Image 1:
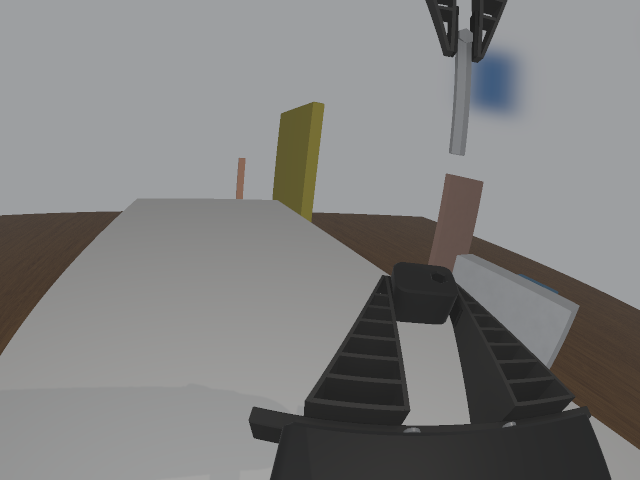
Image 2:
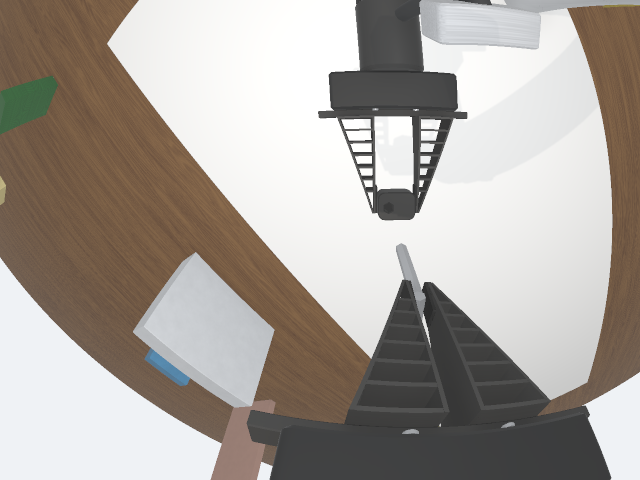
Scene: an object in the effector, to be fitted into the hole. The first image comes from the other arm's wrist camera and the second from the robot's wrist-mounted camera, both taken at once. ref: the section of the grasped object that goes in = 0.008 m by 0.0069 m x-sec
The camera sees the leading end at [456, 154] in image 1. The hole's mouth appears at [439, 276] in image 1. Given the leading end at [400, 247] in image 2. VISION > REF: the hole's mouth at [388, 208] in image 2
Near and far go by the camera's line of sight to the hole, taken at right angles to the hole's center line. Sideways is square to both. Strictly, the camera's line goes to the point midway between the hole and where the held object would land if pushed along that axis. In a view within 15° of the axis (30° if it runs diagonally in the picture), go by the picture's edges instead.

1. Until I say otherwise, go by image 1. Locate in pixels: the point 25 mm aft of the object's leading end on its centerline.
[461, 102]
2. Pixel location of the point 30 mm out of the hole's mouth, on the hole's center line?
[455, 225]
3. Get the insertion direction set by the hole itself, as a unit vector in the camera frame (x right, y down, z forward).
[-0.06, 0.86, 0.51]
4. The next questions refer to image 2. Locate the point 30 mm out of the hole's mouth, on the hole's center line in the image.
[392, 216]
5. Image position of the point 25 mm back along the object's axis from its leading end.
[407, 267]
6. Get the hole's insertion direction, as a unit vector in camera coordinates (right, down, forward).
[0.12, -0.32, 0.94]
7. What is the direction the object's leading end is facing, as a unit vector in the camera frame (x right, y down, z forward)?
[0.08, -0.46, 0.88]
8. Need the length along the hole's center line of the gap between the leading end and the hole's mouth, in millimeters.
59.9
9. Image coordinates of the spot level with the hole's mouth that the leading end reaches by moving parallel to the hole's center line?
[391, 224]
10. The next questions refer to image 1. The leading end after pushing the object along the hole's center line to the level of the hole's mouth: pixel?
[429, 260]
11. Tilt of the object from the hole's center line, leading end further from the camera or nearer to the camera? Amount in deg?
8° nearer
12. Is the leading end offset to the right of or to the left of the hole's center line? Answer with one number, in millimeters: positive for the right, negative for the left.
-7.8
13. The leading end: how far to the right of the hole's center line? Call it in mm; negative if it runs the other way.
-7.8
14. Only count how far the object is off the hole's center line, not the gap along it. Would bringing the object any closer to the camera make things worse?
No
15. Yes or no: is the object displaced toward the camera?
No
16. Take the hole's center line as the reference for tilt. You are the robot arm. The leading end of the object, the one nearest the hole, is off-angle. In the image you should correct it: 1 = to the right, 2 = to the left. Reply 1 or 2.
2
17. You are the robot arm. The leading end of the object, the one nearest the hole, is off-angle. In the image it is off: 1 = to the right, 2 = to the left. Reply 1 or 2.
1
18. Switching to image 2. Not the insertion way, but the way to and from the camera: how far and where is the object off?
14.5 mm too far from the camera
